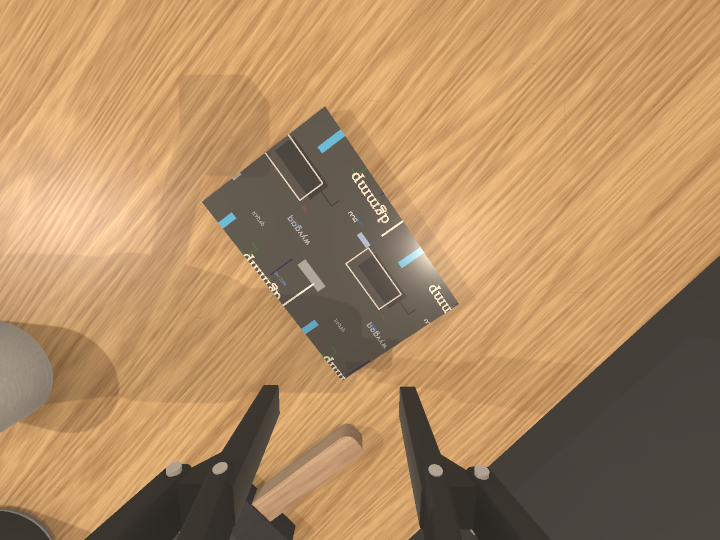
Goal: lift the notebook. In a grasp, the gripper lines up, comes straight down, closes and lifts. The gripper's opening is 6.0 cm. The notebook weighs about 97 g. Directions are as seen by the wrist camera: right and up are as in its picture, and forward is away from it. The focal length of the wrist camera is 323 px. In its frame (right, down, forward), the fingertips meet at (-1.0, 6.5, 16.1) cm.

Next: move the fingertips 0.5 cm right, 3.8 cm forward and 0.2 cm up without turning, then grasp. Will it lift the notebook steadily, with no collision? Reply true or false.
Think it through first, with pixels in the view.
Open fingertips: (303, 371) and (400, 372)
Their height above the table: 0.7 cm
Way in: clear.
The fingers overlap it by 0.4 cm from their tips.
They meet a corner or a slope.
That's too steep for friction to hold.
Answer: false

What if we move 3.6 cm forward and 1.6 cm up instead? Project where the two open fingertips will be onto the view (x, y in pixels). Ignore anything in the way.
(293, 350) and (392, 351)
